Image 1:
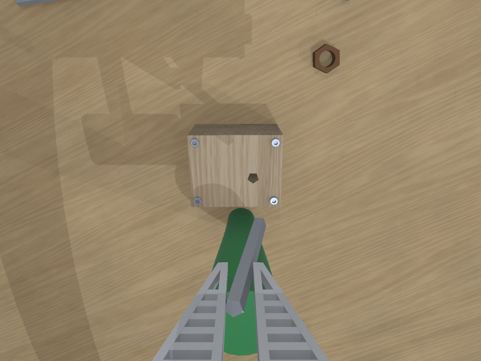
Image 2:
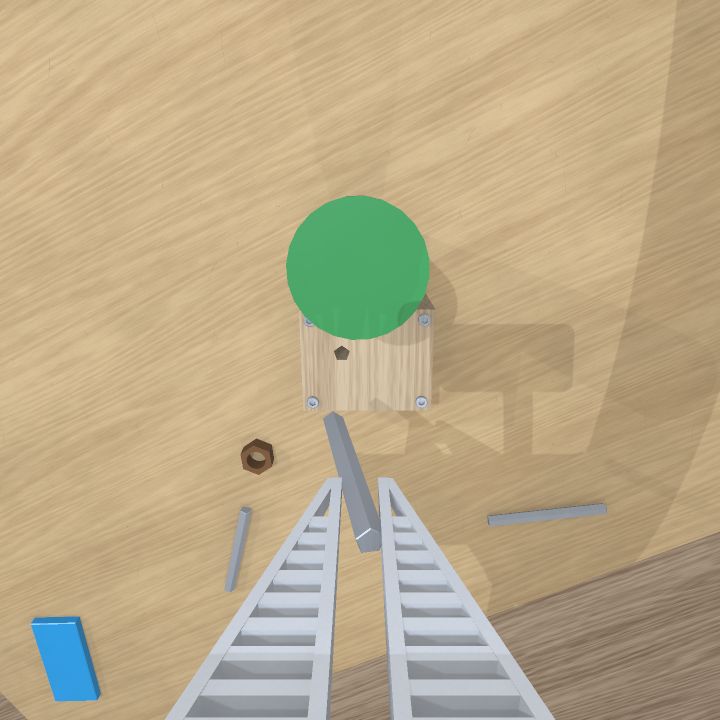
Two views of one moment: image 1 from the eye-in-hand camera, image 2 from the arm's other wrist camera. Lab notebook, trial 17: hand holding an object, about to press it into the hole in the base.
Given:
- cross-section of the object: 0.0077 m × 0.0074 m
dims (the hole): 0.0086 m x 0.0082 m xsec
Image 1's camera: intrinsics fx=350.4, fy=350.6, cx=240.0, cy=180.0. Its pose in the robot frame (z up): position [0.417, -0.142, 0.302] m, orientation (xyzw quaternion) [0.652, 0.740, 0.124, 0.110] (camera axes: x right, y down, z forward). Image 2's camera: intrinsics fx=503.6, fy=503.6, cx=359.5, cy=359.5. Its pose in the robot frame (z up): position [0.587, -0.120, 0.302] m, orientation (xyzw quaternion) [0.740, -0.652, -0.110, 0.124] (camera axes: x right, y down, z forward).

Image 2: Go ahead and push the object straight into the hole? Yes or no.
No. Tilt the object's back end 10° left, pivoting on its leading end. Shift the object 0.6 mm right and 0.8 mm closer to the camera. Then slide it straight in.
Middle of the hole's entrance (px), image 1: (253, 178)
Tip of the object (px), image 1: (259, 223)
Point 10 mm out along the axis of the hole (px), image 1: (253, 182)
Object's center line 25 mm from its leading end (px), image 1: (252, 245)
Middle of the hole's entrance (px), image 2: (341, 353)
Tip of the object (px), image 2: (332, 420)
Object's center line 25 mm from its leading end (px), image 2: (342, 452)
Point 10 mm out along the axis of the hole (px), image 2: (341, 359)
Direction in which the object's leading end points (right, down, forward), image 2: [-0.18, -0.32, 0.93]
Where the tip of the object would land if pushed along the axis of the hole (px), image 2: (340, 354)
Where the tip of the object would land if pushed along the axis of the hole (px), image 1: (254, 177)
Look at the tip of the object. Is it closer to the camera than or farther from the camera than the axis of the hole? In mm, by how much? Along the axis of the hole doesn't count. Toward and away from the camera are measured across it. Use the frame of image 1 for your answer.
0.6 mm closer
